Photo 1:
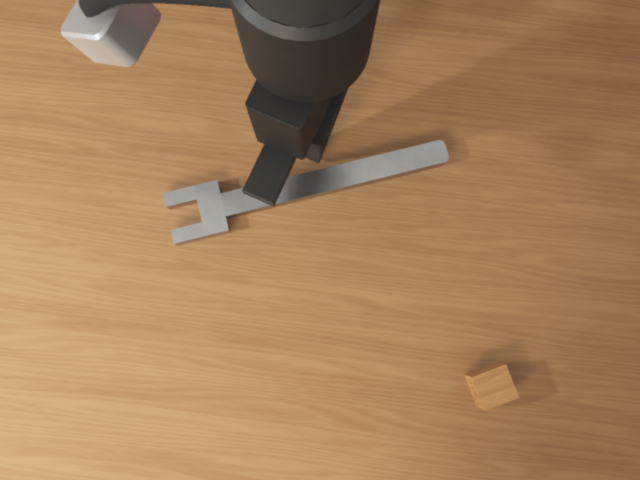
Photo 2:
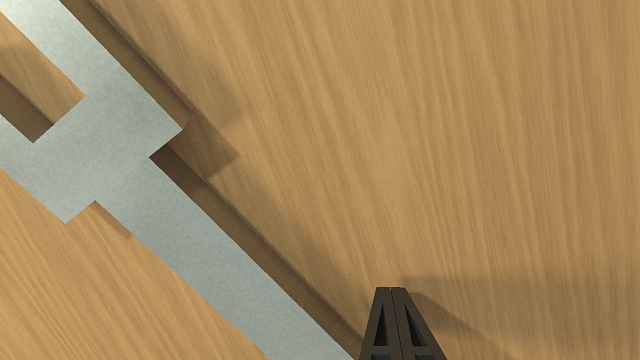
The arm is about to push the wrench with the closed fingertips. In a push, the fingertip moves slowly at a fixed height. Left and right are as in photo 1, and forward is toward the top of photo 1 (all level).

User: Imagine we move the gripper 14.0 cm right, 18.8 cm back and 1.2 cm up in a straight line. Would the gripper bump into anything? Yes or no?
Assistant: Yes
